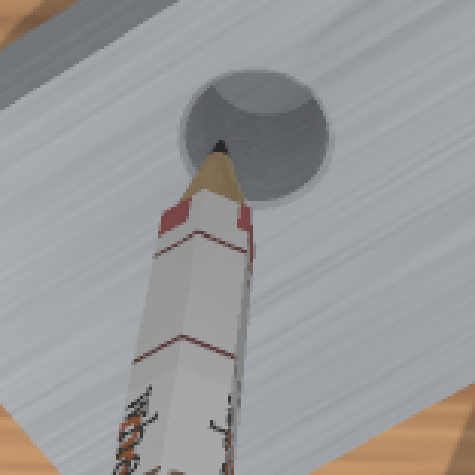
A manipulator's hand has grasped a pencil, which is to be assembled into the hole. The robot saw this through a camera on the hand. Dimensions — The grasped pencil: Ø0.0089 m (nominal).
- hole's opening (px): [256, 140]
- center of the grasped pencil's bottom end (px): [221, 144]
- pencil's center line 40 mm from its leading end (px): [180, 431]
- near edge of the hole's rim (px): [266, 74]
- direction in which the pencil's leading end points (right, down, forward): [-0.03, -0.36, 0.93]
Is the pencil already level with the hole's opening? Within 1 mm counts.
yes
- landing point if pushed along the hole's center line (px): [221, 143]
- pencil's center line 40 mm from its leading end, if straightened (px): [174, 401]
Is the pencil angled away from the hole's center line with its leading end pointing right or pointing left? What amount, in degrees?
left, 1°
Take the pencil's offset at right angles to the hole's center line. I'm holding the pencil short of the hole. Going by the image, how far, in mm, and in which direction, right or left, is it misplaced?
3.3 mm, left
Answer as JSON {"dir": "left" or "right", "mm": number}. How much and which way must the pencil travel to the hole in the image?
{"dir": "right", "mm": 3.3}
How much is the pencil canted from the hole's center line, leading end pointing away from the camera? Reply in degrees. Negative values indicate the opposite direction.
-4
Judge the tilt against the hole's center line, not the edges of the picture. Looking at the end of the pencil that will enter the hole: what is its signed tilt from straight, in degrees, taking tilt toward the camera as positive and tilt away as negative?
4°
